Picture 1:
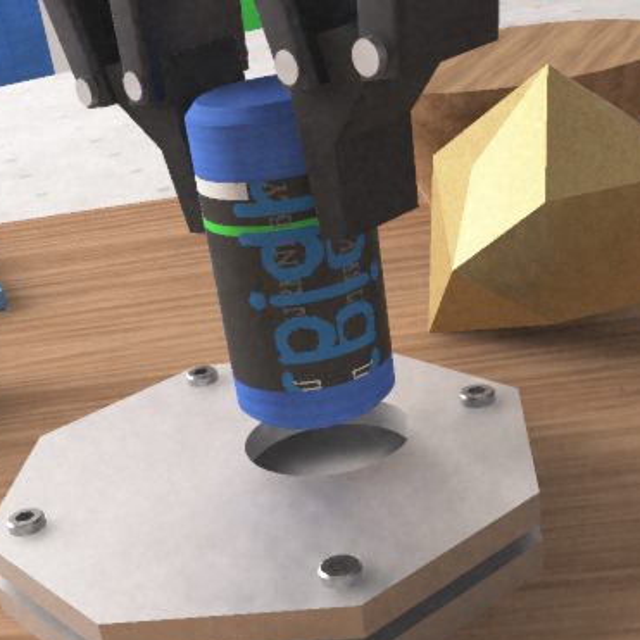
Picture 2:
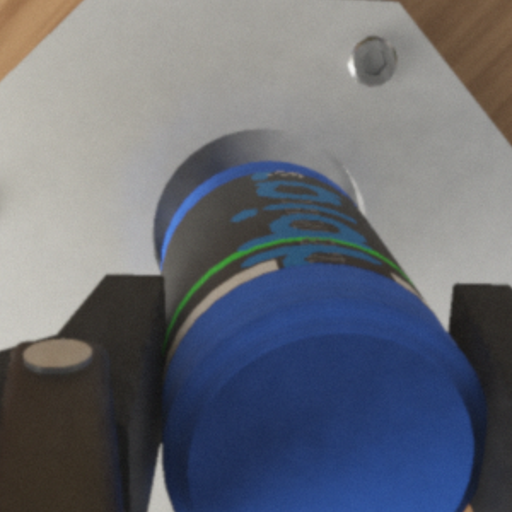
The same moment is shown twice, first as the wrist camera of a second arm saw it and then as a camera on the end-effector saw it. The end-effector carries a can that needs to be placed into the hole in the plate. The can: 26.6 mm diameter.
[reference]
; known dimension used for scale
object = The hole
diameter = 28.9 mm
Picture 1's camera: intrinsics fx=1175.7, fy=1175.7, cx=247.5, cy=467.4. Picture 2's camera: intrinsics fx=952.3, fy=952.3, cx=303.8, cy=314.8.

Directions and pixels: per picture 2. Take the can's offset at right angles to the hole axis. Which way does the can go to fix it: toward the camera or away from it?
Toward the camera, 0.9 mm.
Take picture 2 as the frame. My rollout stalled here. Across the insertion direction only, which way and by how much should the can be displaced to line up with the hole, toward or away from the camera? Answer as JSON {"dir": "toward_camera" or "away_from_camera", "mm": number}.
{"dir": "toward_camera", "mm": 0.9}
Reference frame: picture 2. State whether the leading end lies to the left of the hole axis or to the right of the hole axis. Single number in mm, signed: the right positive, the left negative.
-0.3
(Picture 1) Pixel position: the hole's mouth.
x=327, y=434
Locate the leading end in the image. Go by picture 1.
x=317, y=398
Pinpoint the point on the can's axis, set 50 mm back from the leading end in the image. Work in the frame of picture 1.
x=271, y=96
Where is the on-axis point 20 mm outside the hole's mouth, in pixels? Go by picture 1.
x=311, y=326
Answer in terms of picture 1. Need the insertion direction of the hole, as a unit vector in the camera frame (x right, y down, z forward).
[0.16, 0.87, 0.46]
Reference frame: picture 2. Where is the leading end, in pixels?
x=266, y=260
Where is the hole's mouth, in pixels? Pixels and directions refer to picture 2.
x=261, y=236
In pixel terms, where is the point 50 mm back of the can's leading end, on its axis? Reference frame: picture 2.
x=330, y=458
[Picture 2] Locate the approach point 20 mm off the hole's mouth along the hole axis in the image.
x=278, y=286
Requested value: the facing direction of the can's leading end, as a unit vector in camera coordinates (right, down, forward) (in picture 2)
[-0.14, -0.37, 0.92]
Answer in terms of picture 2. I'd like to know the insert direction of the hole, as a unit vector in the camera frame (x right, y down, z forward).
[-0.14, -0.37, 0.92]
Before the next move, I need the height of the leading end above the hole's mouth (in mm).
7.3 mm
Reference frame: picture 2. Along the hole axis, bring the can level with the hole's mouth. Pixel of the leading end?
x=261, y=243
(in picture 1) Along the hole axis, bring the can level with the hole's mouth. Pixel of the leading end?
x=323, y=437
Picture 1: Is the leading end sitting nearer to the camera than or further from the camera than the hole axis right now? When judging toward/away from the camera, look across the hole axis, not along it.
nearer
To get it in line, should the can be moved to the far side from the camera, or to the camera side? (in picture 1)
To the far side from the camera, 0.6 mm.
